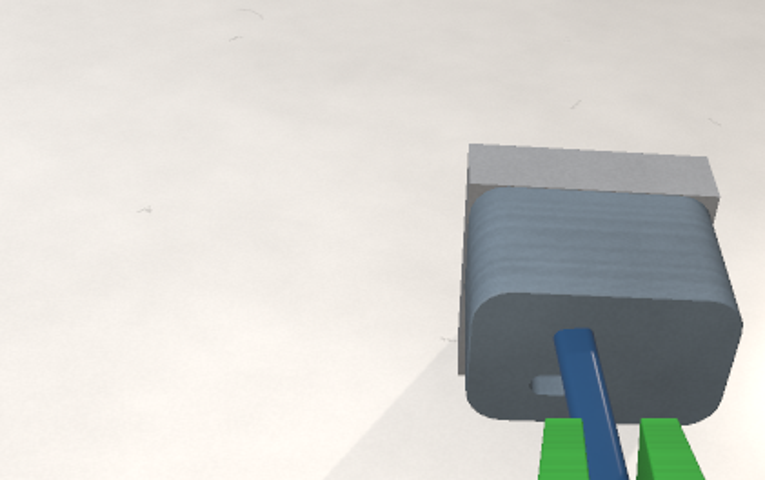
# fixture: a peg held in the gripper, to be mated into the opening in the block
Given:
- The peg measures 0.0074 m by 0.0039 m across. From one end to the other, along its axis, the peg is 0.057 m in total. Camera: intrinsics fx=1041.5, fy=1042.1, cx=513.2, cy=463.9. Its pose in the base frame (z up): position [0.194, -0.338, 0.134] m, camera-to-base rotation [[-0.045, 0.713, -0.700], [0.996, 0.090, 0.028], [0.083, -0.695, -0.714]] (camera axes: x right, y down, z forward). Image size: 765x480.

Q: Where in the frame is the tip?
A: (573, 336)

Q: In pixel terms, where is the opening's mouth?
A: (552, 385)

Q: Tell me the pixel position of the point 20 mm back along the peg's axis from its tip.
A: (592, 418)

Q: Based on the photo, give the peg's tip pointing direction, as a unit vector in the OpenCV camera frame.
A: [-0.12, -0.76, 0.64]

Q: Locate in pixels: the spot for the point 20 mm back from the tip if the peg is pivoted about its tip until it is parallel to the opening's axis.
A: (583, 413)

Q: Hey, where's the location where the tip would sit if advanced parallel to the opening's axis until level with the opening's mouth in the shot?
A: (572, 330)

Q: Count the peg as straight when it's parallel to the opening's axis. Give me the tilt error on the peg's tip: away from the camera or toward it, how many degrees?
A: Toward the camera, 5°

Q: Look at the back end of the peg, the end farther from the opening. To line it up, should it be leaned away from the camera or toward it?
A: Toward it

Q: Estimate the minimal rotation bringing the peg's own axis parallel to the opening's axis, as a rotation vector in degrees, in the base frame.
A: [0, -4, -5]

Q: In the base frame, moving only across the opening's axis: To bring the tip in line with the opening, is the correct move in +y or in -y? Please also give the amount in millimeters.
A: 2 mm -y

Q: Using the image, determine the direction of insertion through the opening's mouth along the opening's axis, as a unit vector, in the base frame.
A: [-1.00, -0.08, 0.00]

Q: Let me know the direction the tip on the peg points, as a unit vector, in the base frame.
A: [-0.98, -0.17, 0.06]

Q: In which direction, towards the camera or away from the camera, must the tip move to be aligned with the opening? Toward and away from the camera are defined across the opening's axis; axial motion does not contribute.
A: away

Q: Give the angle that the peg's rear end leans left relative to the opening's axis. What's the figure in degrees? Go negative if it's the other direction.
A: -4

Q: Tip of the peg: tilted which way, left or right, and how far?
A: 4° to the left
